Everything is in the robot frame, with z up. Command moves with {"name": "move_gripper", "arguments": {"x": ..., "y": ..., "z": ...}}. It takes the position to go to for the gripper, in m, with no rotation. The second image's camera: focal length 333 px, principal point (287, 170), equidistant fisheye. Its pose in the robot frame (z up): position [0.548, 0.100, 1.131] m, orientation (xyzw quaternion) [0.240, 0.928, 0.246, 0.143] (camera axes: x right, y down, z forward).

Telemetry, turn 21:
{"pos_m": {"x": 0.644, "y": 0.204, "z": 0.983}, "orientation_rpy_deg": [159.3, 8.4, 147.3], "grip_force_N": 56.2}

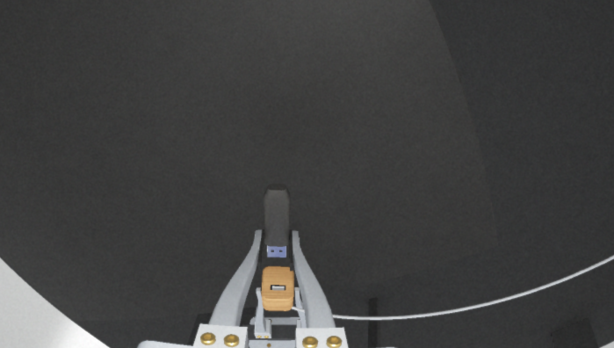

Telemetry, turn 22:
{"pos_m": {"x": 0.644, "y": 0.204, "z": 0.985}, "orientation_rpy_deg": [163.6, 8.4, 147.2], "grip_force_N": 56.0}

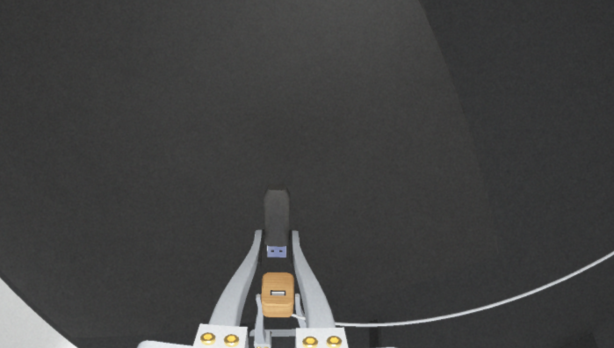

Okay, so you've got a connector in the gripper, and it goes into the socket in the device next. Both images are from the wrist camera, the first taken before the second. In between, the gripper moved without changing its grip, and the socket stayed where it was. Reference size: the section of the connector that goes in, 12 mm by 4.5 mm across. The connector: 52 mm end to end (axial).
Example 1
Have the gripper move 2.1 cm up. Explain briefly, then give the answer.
Now at {"x": 0.644, "y": 0.204, "z": 0.985}
Move by {"x": 0.000, "y": 0.000, "z": 0.021}
x: 0.644 + 0.000 = 0.644
y: 0.204 + 0.000 = 0.204
z: 0.985 + 0.021 = 1.006
Answer: {"name": "move_gripper", "arguments": {"x": 0.644, "y": 0.204, "z": 1.006}}
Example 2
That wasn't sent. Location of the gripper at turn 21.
{"x": 0.644, "y": 0.204, "z": 0.983}
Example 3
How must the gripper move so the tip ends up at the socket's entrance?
{"name": "move_gripper", "arguments": {"x": 0.678, "y": 0.254, "z": 0.971}}
